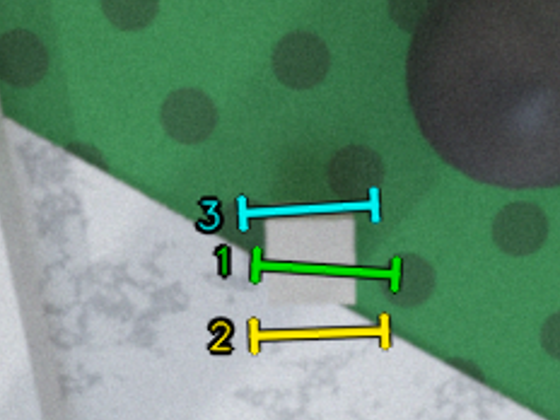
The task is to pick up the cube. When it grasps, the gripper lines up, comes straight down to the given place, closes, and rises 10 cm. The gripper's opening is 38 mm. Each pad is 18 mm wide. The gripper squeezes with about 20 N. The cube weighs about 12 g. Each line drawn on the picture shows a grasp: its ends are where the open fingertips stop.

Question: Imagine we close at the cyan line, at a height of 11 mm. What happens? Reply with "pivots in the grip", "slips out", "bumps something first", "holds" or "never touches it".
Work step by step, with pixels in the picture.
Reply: Open fingertips: (242, 213) and (374, 205)
Way in: clear.
The fingers overlap it by 13 mm from their tips.
Width at the pads: 24 mm
Once gripped, the pads press on it head-on.
Weight: about 12 g
Center of mass: (310, 252), 10 mm horizontally from the middle of where it's gripped
The pads can hold that.
Answer: holds
